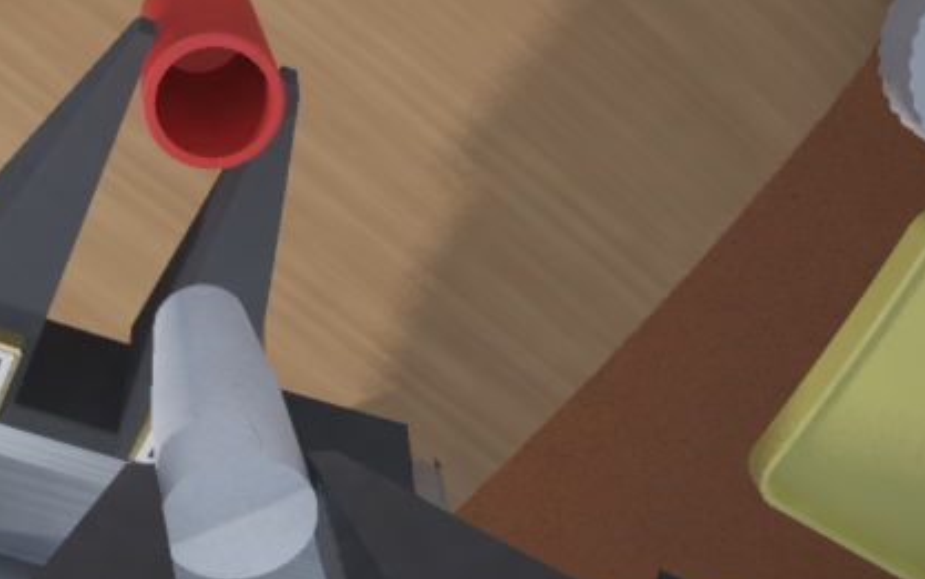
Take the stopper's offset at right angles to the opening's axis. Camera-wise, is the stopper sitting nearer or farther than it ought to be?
farther
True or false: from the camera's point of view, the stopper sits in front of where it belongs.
False
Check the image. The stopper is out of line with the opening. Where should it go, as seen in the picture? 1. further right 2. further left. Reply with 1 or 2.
1
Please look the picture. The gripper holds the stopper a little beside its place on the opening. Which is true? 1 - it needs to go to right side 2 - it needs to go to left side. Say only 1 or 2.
1
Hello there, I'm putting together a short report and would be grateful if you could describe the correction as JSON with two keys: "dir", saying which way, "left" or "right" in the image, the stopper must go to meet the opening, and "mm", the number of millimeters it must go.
{"dir": "right", "mm": 5.5}
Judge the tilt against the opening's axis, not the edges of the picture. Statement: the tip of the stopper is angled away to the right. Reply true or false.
false
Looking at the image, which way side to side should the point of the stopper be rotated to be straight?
Right
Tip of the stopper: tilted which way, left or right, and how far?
3° to the left
